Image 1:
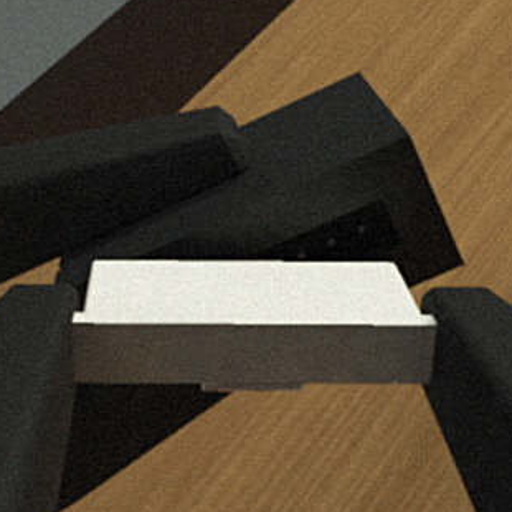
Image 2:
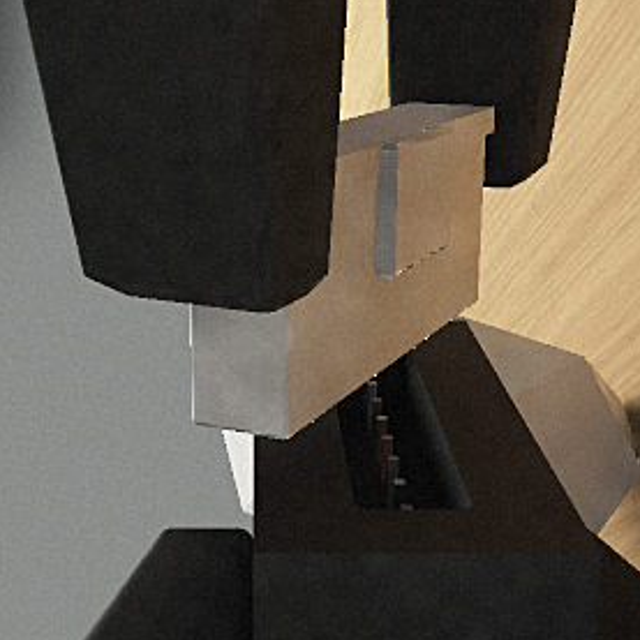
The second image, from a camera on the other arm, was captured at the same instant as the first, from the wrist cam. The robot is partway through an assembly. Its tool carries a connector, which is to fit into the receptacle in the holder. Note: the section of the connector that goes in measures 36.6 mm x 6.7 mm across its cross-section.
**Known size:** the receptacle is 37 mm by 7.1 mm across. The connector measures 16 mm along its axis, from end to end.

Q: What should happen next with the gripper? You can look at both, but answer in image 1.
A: Turn the connector 27° counterclockwise, as seen from its back end. Move the connector 2 mm right and 2 mm farther from the camera. Then guide it straight in.
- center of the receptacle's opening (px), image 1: (257, 280)
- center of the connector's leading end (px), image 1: (243, 285)
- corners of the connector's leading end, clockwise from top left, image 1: (92, 259), (395, 262), (390, 311), (93, 309)
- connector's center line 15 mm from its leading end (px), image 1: (253, 349)
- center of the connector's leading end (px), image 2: (356, 354)
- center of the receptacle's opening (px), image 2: (385, 407)
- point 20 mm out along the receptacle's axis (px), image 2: (392, 132)
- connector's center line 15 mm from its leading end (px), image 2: (360, 143)
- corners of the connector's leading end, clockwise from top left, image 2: (188, 425), (402, 293), (479, 302), (288, 442)
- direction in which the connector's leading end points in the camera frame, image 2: [0.00, 0.96, 0.27]
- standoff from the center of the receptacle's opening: 4 mm
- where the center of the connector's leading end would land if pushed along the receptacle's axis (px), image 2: (355, 413)
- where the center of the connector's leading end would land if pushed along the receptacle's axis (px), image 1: (240, 270)
